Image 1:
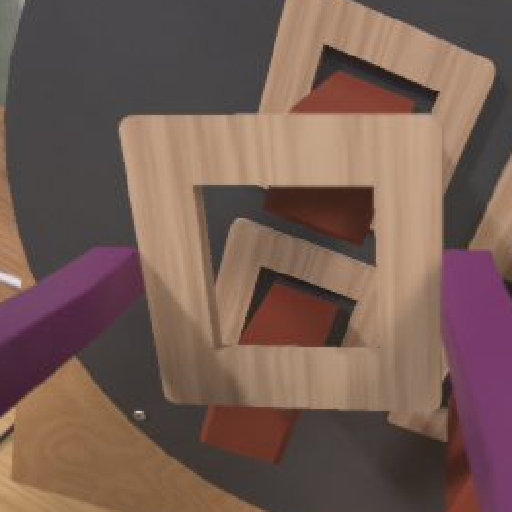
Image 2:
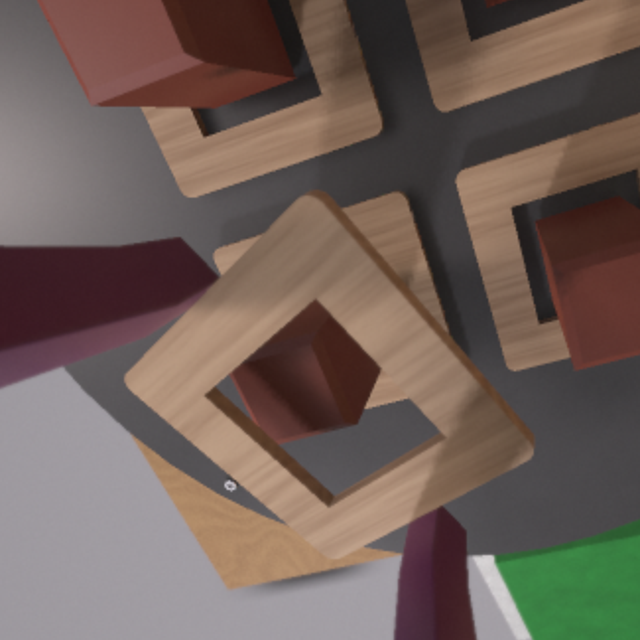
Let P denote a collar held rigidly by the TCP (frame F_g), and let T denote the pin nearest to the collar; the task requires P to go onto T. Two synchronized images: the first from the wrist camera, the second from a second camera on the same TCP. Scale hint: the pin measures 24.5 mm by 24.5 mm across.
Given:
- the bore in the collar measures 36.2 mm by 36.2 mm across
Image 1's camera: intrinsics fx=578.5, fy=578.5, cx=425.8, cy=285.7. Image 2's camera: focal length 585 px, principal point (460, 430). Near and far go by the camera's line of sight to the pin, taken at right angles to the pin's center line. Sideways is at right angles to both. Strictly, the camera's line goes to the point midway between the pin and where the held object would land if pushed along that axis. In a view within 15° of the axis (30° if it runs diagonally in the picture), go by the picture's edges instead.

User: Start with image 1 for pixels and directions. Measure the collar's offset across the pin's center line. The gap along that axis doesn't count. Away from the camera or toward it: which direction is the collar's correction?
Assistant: Toward the camera.

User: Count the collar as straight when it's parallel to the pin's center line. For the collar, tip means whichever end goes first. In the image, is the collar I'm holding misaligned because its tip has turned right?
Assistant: Yes

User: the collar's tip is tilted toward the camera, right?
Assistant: no

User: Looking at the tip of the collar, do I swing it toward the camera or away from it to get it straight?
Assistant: Toward

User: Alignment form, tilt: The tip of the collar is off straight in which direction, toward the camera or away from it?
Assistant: The tip is off straight by 7° away from the camera.

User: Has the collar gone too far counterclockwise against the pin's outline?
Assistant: Yes

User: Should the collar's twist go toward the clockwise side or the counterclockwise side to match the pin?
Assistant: clockwise
